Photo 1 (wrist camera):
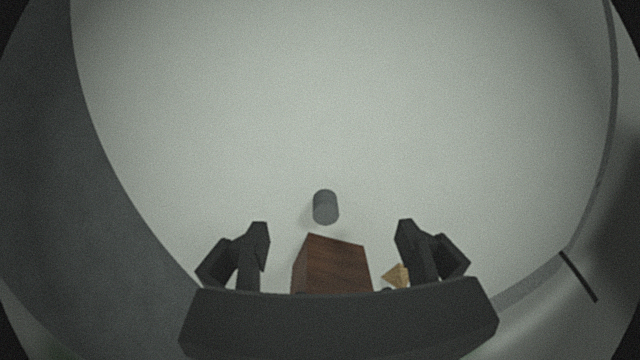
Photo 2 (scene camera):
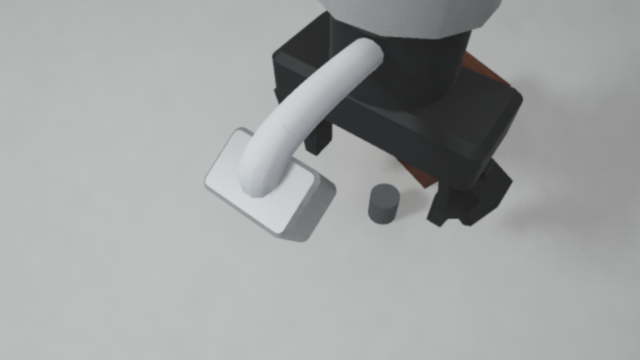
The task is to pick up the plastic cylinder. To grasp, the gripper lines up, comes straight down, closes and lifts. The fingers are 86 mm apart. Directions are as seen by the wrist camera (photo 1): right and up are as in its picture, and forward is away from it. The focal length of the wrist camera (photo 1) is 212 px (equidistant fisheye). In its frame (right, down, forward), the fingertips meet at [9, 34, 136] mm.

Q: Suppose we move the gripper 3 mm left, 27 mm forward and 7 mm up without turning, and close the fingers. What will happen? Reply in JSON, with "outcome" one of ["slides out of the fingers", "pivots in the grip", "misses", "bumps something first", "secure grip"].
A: {"outcome": "misses"}

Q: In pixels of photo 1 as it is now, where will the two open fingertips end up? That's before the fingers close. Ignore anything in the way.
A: [273, 214] and [381, 213]

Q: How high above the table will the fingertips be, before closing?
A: 31 mm

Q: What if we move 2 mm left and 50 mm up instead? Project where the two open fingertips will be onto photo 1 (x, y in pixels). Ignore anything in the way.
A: [265, 156] and [394, 155]

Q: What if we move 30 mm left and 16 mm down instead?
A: [230, 251] and [352, 253]
